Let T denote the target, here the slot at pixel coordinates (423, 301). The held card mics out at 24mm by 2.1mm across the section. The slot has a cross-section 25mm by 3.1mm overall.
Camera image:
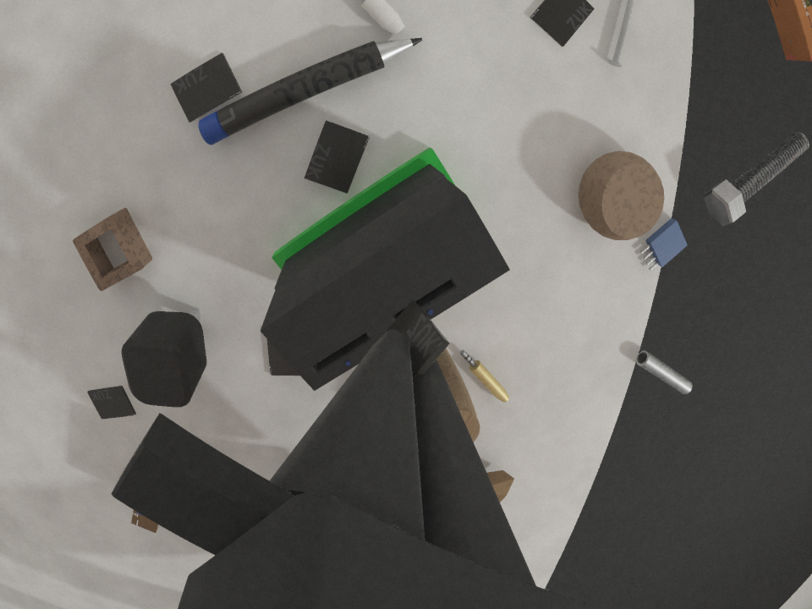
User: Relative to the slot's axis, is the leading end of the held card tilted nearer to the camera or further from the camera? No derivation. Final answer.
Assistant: Further

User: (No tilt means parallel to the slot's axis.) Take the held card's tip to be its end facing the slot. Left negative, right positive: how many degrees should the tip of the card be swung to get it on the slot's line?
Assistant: 9°

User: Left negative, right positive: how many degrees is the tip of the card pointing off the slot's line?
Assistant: -9°

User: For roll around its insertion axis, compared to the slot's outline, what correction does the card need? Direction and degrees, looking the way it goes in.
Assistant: Clockwise 16°

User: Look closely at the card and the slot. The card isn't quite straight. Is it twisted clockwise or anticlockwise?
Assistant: anticlockwise

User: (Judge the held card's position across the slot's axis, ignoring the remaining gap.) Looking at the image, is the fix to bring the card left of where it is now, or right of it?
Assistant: The fix is to bring it right.

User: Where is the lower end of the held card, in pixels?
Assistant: (390, 329)

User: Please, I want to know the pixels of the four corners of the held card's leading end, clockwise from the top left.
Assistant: (412, 299), (416, 303), (370, 359), (365, 356)

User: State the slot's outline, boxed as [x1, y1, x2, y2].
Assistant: [392, 280, 454, 322]

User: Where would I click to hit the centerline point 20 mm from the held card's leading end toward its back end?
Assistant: (406, 356)

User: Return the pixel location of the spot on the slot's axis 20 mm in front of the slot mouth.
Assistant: (432, 327)

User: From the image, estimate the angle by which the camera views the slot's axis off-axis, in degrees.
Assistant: 26°

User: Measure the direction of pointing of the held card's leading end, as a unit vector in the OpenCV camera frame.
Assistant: [-0.25, -0.33, 0.91]

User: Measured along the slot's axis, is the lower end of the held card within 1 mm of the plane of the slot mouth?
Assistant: No

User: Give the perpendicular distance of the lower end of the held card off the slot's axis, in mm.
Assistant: 13.5 mm
